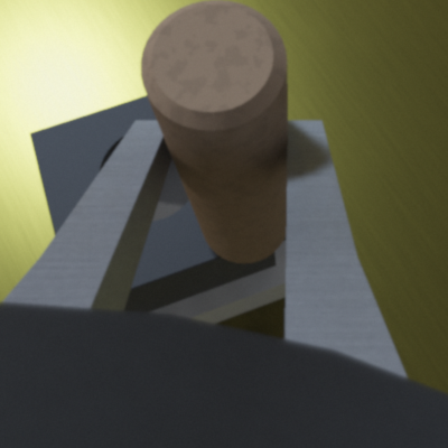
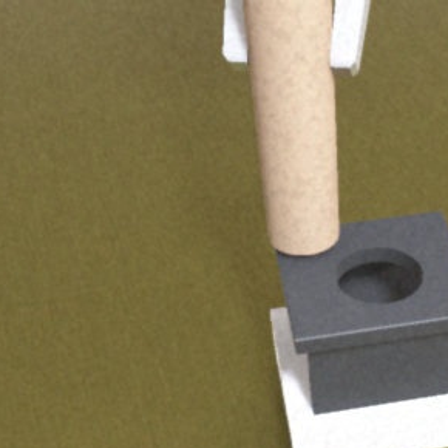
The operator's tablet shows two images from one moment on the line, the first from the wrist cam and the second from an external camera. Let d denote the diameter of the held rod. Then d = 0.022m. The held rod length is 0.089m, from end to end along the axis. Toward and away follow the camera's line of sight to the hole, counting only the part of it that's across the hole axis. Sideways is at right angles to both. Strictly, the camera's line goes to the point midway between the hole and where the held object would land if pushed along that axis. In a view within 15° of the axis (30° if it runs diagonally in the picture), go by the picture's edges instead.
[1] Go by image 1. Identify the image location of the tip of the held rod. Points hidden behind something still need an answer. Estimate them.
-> (245, 222)
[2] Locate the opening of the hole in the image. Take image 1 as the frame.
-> (149, 173)
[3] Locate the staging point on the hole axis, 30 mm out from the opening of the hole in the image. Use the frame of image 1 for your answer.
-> (126, 125)
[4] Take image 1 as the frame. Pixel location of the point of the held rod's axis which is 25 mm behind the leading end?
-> (239, 191)
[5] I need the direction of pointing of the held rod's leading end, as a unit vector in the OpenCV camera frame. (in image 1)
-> [0.00, 0.40, 0.92]
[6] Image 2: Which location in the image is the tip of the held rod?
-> (304, 239)
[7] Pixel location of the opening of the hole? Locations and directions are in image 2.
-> (379, 274)
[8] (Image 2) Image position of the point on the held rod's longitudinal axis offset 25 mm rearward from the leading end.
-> (299, 167)
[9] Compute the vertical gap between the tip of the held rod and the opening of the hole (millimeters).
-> 0.4
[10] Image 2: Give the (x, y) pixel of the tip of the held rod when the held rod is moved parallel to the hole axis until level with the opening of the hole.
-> (304, 240)
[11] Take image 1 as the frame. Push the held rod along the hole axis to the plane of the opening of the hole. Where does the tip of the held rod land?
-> (245, 222)
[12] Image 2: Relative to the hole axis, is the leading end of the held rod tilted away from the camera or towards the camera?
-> Towards
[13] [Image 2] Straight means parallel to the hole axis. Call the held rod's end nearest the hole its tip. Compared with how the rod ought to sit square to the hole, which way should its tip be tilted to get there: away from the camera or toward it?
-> Away from the camera
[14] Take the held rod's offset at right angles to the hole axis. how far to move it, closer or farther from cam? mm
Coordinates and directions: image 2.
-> closer, 17.9 mm
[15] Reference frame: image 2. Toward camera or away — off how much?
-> 17.9 mm away from the camera.
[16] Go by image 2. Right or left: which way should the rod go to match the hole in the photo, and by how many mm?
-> Right, 22.4 mm
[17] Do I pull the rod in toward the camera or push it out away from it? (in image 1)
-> Push it out away from the camera, 21.4 mm.
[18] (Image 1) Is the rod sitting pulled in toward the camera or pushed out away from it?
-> Pulled in toward the camera, 21.4 mm.
